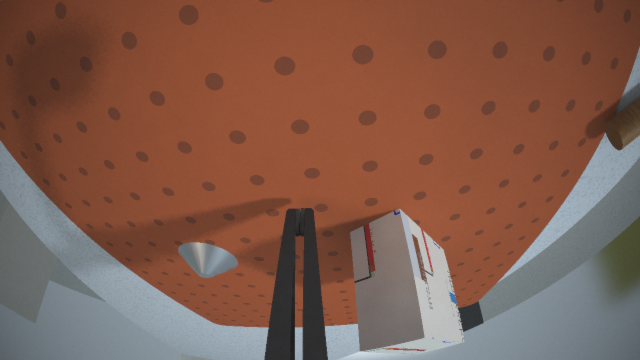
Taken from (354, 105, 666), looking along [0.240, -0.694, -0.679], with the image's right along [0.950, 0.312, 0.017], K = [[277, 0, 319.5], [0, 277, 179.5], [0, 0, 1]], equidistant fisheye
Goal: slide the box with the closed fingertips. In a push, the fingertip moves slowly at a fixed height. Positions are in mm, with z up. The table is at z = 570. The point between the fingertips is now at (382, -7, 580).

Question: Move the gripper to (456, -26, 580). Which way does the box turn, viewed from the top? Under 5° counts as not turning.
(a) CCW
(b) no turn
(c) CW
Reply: c

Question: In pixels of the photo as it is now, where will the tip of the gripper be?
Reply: (403, 245)
